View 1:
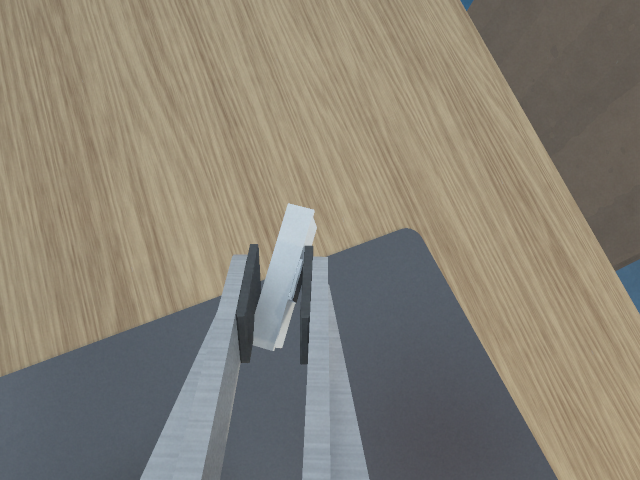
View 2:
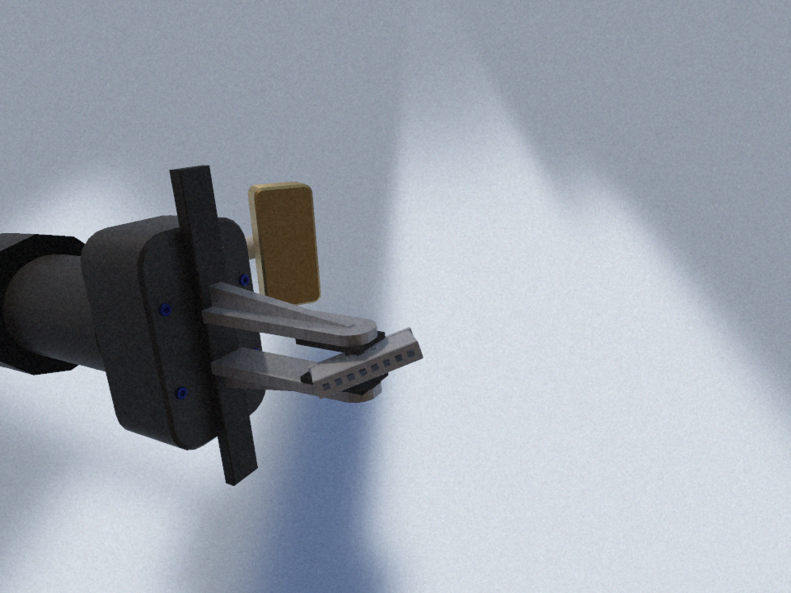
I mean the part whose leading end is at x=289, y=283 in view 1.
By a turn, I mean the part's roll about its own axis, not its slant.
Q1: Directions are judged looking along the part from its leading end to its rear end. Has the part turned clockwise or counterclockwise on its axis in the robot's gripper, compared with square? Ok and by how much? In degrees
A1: counterclockwise, 14°
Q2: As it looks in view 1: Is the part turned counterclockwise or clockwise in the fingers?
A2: clockwise
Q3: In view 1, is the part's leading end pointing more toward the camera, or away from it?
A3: away
